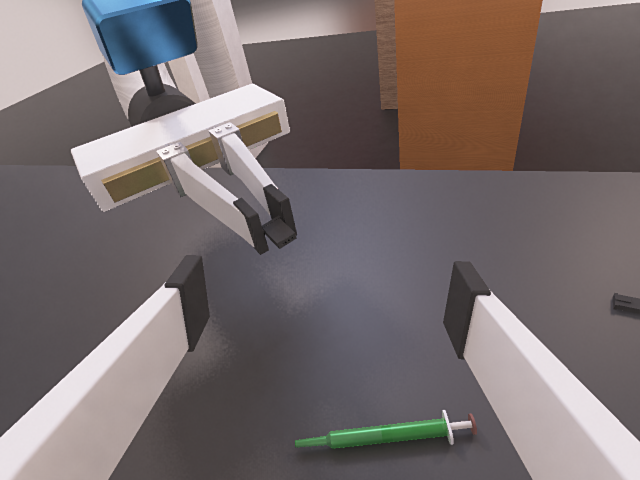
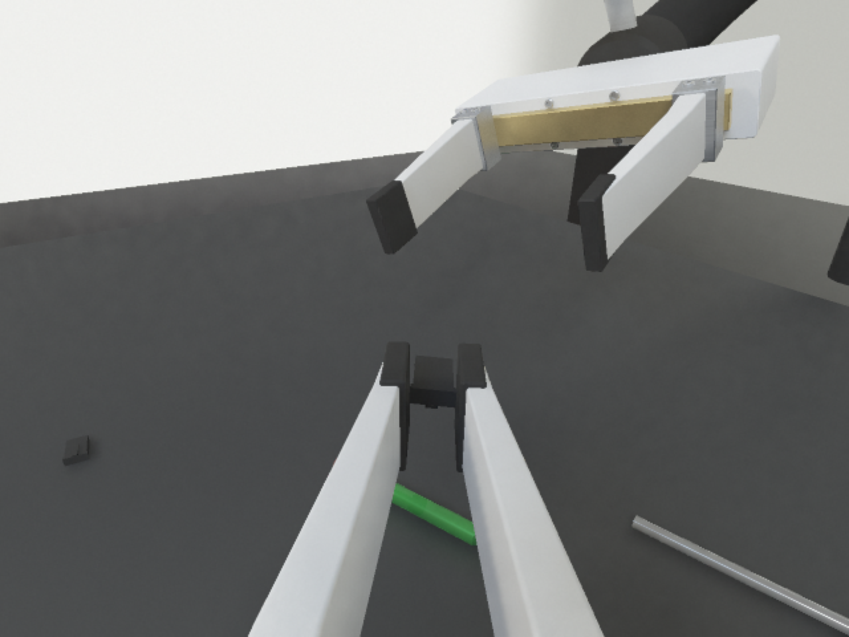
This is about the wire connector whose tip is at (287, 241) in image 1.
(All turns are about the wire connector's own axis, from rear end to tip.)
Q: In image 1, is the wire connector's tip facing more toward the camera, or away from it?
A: toward
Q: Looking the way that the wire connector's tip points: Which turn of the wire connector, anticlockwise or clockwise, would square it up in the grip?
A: anticlockwise
